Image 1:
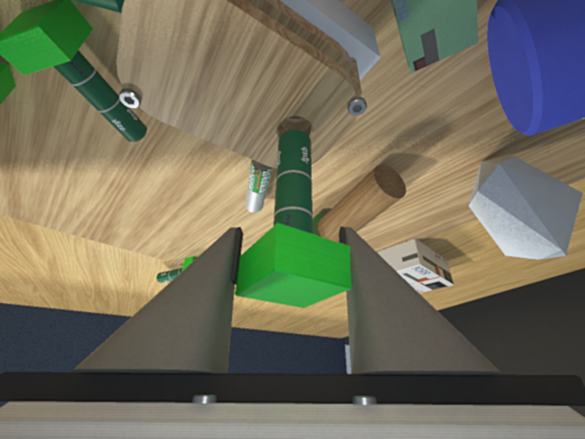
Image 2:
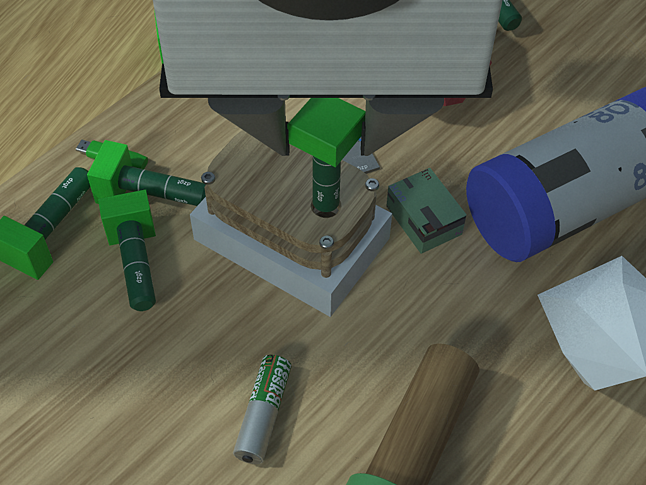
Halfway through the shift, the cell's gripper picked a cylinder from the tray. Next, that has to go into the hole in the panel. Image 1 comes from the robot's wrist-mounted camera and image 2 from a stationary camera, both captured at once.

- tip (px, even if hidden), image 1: (294, 139)
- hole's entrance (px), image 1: (295, 131)
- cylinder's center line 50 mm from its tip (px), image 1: (292, 255)
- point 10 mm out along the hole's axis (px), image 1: (294, 149)
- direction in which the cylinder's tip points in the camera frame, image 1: [0.01, -0.85, 0.52]
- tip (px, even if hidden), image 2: (325, 203)
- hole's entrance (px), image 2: (326, 205)
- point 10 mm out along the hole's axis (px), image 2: (326, 192)
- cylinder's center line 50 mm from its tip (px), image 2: (327, 135)
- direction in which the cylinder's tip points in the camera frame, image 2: [-0.01, 0.56, 0.83]
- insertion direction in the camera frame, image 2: [-0.01, 0.56, 0.83]
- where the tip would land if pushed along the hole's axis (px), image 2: (325, 207)
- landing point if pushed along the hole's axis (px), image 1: (294, 133)
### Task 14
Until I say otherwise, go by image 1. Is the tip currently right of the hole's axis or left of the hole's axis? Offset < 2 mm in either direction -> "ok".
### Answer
ok
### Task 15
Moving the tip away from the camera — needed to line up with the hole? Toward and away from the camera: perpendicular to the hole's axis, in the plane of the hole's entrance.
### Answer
no
